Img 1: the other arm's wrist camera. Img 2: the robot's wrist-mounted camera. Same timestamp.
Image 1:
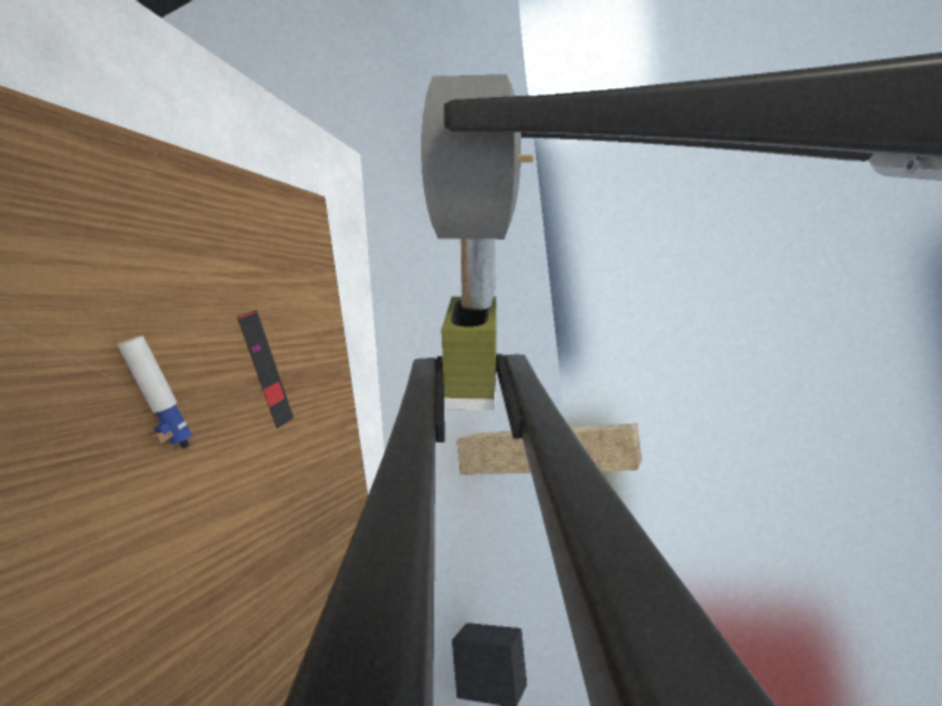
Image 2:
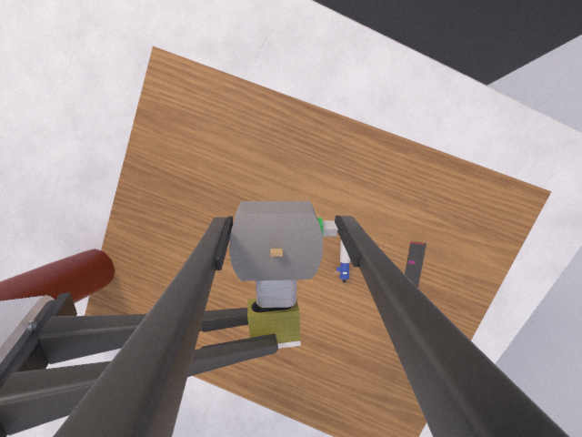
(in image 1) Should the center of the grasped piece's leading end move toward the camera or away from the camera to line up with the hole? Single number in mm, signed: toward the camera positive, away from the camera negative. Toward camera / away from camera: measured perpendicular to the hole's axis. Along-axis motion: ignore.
1.8
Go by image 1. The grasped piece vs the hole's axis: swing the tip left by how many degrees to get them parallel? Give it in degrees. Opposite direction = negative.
-1
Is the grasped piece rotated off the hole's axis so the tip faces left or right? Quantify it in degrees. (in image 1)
left, 1 deg
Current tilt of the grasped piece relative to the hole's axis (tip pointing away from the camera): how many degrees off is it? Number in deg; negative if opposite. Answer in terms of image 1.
-3
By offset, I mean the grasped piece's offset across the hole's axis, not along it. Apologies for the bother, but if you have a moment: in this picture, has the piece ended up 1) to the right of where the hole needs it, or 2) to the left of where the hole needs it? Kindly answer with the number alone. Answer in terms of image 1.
1
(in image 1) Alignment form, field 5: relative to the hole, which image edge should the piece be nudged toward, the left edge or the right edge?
Left edge
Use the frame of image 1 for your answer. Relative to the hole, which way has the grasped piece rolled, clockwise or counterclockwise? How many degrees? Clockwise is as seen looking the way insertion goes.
clockwise, 3 deg
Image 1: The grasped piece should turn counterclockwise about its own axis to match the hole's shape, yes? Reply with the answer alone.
yes
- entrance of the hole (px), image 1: (471, 311)
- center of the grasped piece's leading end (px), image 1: (479, 298)
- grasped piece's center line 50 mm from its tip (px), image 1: (478, 96)
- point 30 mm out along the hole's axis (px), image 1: (468, 199)
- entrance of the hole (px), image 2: (272, 304)
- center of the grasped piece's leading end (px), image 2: (276, 302)
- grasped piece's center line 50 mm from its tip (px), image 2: (276, 212)
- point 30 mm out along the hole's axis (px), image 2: (269, 255)
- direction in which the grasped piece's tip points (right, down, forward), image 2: [-0.02, 0.92, 0.40]
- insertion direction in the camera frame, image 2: [0.03, 0.92, 0.39]
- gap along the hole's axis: 3.0 mm
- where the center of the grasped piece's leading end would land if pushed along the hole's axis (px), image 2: (276, 307)
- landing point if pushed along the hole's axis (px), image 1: (479, 309)
